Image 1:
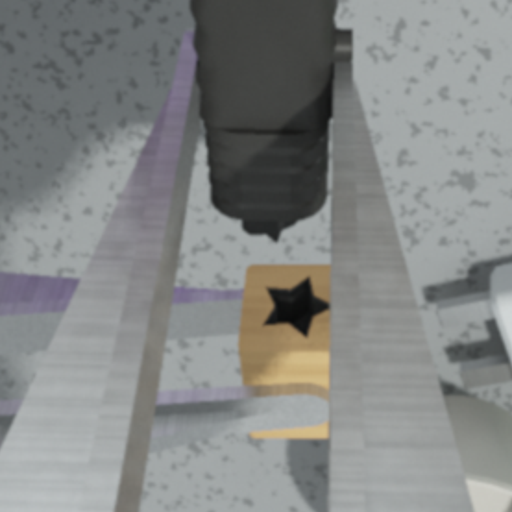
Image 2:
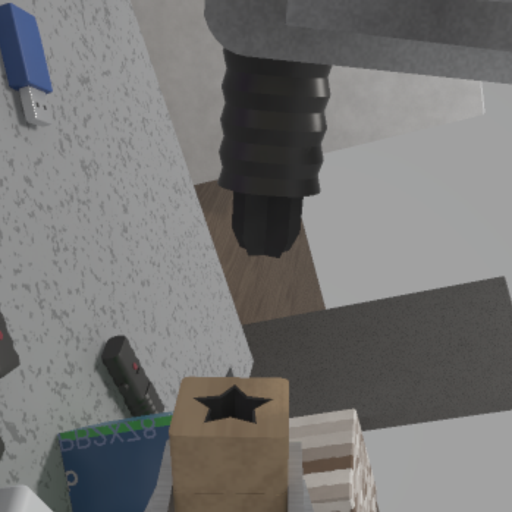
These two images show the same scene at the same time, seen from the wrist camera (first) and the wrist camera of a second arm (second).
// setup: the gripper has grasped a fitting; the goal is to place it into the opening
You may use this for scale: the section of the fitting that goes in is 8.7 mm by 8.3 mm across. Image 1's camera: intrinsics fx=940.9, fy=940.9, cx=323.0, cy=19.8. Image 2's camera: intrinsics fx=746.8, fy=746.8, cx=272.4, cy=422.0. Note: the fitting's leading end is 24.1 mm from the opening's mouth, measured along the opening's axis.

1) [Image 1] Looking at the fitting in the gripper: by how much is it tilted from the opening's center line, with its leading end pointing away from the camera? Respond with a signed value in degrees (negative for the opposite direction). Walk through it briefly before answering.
If it were straight, the fitting would be seen about 42° from end-on
It's seen about 38° from end-on
Its tail end leans 42 - 38 = 4° toward the camera, so its leading end points away from the camera
Answer: 4
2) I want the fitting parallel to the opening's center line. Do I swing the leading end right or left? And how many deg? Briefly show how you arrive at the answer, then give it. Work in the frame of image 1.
Leading end at (270, 225)
30 mm back along its center line: (266, 67)
If it were straight, that would be at (257, 56)
The difference has a component of 8.4 px right
At about 8.31 px/mm, that's 8.4 / 8.31 = 1.0 mm
Its tail end leans asin(1.0 / 30) = 2° that way, so its leading end points left
Answer: right, 2 degrees
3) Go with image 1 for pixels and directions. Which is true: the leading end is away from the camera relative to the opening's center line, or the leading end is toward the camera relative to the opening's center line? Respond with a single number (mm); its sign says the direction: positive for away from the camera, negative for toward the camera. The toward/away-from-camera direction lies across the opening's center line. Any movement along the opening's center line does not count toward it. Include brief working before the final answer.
Image 1: leading end at (270, 225), opening at (296, 306)
Image 2: leading end at (264, 251), opening at (232, 405)
Let g be the gap along the axis, d the offset away from image 1's camera, and s the offset to the right in image 1
s ≈ -3.0 mm
In image 1 it looks 11.1 mm out along the axis: 0.61 g + 0.8 d + 0.01 s = 11.1
In image 2 it looks 19.4 mm out along the axis: 0.87 g - 0.02 d + 0.5 s = 19.4
Solving: g = 23.9 mm, d = -4.3 mm
Answer: -4.3
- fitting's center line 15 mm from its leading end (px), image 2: (273, 125)
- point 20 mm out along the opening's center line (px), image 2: (229, 274)
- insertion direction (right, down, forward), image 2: [-0.01, 0.85, 0.52]
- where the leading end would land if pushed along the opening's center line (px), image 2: (263, 414)
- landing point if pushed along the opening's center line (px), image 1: (278, 330)
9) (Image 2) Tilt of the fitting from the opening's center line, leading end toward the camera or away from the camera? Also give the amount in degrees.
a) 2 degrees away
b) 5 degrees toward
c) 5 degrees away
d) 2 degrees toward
d
